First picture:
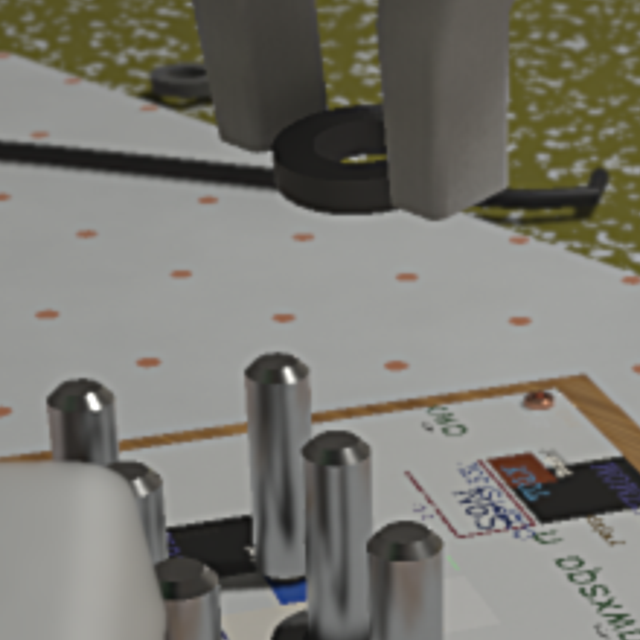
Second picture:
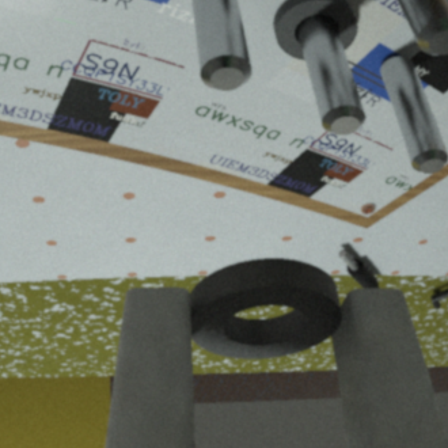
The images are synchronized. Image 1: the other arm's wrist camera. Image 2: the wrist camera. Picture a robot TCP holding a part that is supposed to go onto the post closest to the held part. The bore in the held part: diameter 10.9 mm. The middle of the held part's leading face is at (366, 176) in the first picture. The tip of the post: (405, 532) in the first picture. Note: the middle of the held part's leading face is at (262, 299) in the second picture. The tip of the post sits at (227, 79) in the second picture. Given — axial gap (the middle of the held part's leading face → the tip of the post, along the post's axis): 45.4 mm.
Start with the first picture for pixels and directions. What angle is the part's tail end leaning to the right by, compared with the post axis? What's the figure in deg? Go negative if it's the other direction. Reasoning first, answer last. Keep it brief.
Leading end at (366, 176)
10 mm back along its center line: (357, 88)
If it were straight, that would be at (364, 84)
The difference has a component of 6.9 px to the left
At about 9.41 px/mm, that's 6.9 / 9.41 = 0.7 mm
Its tail end leans asin(0.7 / 10) = 4° that way, so its leading end points to the right
Answer: -4
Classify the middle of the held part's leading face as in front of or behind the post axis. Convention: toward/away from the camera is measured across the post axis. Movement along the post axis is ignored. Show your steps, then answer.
The first picture: leading end at (366, 176), post at (405, 532)
The second picture: leading end at (262, 299), post at (227, 79)
Let g be the gap along the axis, d the offset away from the first picture's camera, and s the offset to the right in the first picture
s ≈ -3.7 mm
In the first picture it looks 38.7 mm out along the axis: 0.89 g + 0.46 d = 38.7
In the second picture it looks 1.0 mm across the axis (right is positive): 0.58 d - 0.82 s = 1.0
Solving: g = 45.3 mm, d = -3.5 mm
Answer: in front
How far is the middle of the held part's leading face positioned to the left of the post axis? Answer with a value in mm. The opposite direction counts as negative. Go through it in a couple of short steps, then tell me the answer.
Leading end at (366, 176), post at (405, 532)
Gap along the axis ≈ 45.4 mm
Pushed straight on, it lands at (374, 546)
Its miss has a component of 30.9 px to the left
Scale that way ≈ 8.26 px/mm
Offset = 30.9 / 8.26 = 3.7 mm
Answer: 3.7
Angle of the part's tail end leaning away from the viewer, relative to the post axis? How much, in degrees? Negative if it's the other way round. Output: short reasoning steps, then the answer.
If it were straight, the part would be seen about 72° from end-on
It's seen about 66° from end-on
Its tail end leans 72 - 66 = 6° toward the viewer, so its leading end points away from the viewer
Answer: -6
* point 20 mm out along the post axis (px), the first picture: (403, 379)
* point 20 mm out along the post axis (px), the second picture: (239, 166)
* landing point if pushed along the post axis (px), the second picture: (229, 58)
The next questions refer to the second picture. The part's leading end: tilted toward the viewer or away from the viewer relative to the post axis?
away
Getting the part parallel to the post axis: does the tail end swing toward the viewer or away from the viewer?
away
